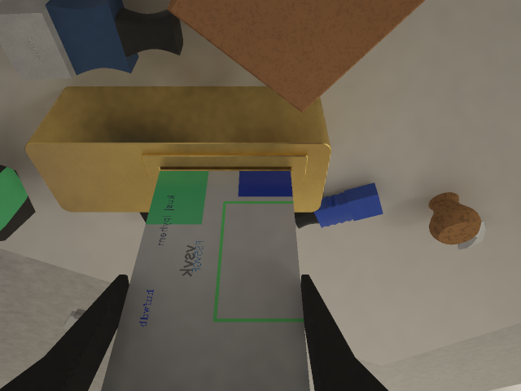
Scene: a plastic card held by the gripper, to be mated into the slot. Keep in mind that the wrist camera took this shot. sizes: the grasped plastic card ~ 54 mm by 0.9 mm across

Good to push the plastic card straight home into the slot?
Yes. It's lined up and straight, so slide it straight in.
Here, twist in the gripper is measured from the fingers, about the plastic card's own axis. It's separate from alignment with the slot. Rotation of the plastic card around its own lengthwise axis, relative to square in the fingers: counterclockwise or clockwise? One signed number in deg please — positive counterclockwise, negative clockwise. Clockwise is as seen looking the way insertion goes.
0
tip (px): (225, 171)
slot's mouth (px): (225, 168)
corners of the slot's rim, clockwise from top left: (161, 167), (289, 167), (289, 170), (162, 170)
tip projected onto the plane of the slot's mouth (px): (225, 168)
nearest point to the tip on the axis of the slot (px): (225, 171)
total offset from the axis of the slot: 0.0 mm
